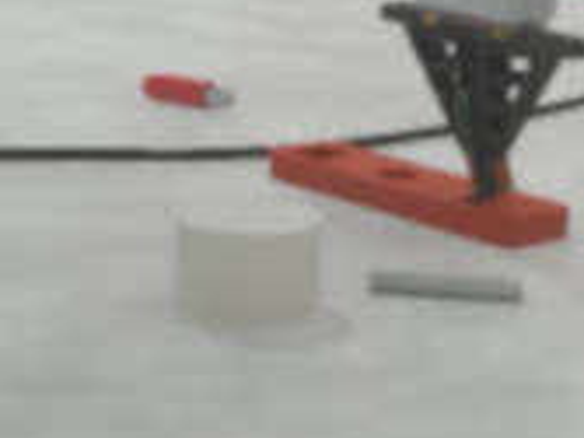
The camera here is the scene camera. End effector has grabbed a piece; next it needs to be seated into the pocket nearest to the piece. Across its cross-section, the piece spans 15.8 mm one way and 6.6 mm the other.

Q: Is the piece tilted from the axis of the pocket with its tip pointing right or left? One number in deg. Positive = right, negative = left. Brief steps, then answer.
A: Tip at [494, 194]
30 mm back along its center line: [477, 114]
If it were straight, that would be at [499, 113]
The difference has a component of 22.5 px left
At about 2.77 px/mm, that's 22.5 / 2.77 = 8.1 mm
Its back end leans asin(8.1 / 30) = 16° that way, so its tip points right
=> +16

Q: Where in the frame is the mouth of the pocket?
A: [480, 197]

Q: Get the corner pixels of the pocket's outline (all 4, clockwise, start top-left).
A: [456, 198], [488, 192], [504, 196], [472, 203]

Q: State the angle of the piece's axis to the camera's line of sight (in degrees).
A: 77°

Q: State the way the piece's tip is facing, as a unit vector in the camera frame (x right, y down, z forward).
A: [0.21, 0.96, 0.18]

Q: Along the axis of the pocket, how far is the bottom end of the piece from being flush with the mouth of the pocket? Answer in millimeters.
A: 2.2 mm

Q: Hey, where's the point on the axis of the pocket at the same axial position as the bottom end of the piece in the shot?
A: [480, 191]

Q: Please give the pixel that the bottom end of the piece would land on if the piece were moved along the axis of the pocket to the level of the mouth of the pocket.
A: [494, 199]
